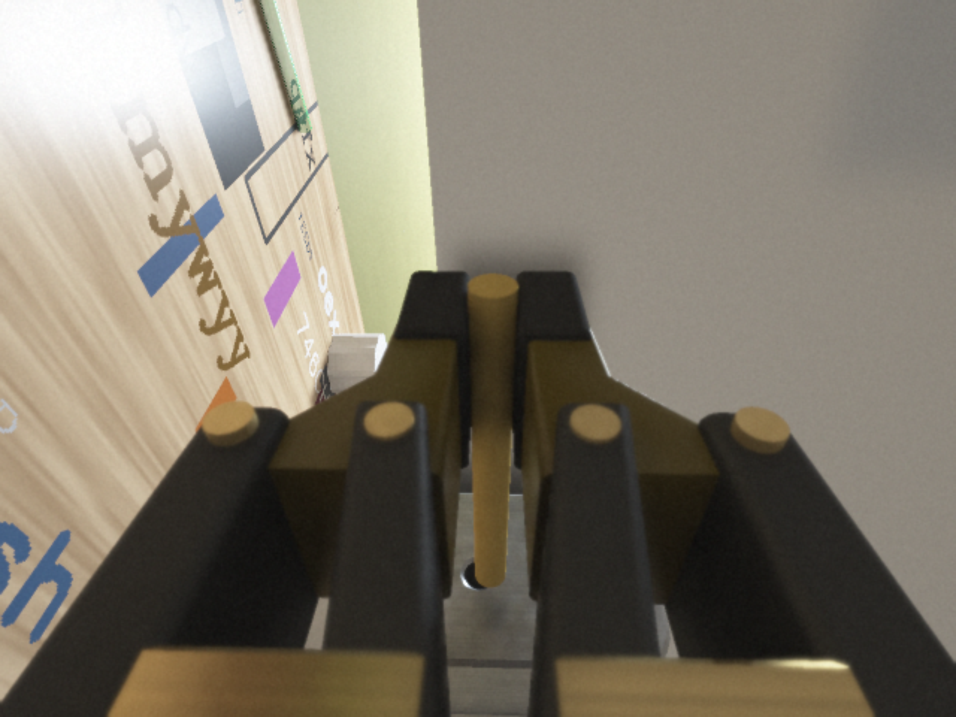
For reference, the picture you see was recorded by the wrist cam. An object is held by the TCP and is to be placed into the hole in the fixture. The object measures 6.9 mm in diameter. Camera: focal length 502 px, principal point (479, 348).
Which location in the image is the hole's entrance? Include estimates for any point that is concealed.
(478, 572)
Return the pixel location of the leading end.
(490, 572)
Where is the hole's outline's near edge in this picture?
(478, 587)
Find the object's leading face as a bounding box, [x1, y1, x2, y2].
[474, 558, 505, 587]
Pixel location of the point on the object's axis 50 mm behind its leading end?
(491, 405)
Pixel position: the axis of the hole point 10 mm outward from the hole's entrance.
(478, 549)
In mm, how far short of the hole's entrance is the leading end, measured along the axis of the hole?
8.6 mm
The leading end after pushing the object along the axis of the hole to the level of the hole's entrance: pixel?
(490, 592)
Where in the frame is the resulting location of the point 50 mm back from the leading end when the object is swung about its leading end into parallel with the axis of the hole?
(491, 405)
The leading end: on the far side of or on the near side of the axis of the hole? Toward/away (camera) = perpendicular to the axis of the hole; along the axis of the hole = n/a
Near side
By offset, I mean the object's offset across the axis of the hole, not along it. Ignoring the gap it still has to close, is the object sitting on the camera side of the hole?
Yes
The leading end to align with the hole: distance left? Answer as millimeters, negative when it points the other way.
2.7
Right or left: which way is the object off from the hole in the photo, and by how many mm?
Right, 2.7 mm
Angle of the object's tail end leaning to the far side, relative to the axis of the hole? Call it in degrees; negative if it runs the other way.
0
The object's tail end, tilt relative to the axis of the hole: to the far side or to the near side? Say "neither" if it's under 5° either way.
neither
